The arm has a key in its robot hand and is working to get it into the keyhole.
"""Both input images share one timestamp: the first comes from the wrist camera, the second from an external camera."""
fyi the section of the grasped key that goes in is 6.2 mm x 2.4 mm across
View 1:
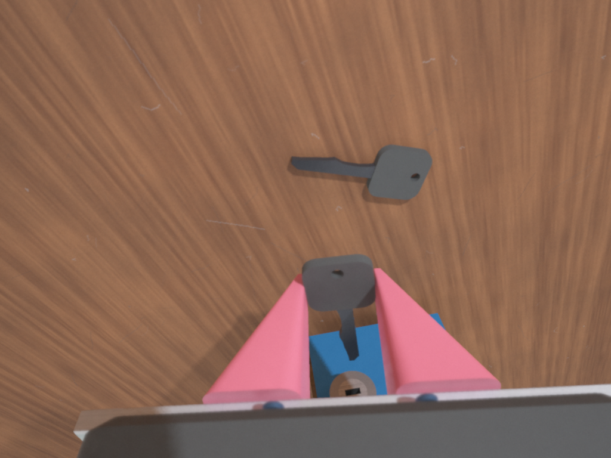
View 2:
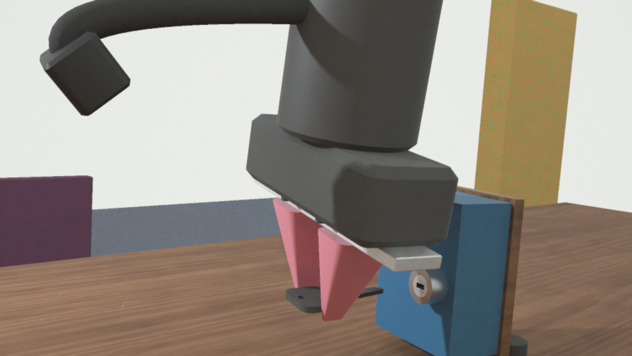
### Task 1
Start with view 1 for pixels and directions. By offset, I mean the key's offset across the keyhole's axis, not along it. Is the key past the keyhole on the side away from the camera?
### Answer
Yes
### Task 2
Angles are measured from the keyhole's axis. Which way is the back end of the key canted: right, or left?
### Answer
It's canted left.
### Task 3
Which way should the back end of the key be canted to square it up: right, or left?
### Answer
It should be canted right.
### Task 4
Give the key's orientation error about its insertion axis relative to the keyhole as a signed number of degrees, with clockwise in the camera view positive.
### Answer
8°
